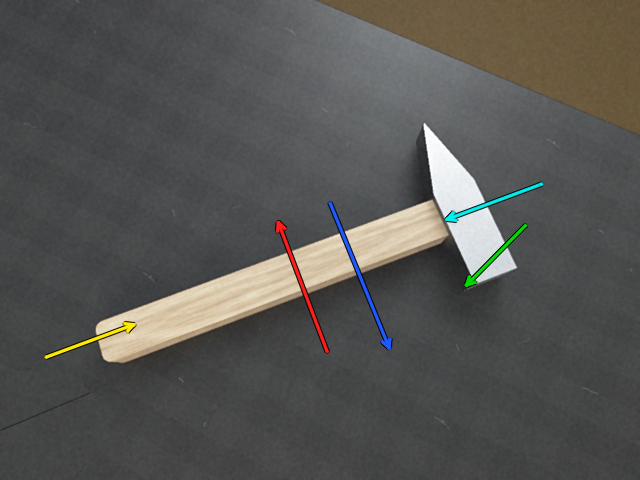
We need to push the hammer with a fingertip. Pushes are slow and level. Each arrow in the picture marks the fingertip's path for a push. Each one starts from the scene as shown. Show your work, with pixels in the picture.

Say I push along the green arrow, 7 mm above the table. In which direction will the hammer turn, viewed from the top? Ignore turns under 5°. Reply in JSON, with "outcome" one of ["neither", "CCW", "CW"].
Center of mass: (438, 225)
Path: (525, 225) to (466, 285)
Looking along the push, its line passes 32 mm left of the center of mass.
Pushing on the left turns it clockwise.
Answer: {"outcome": "CW"}

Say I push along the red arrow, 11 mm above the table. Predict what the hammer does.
Center of mass: (438, 225)
Path: (327, 351) to (278, 222)
Looking along the push, its line passes 79 mm left of the center of mass.
Pushing on the left turns it clockwise.
Answer: It slides, and turns clockwise by about 30° (seen from above).
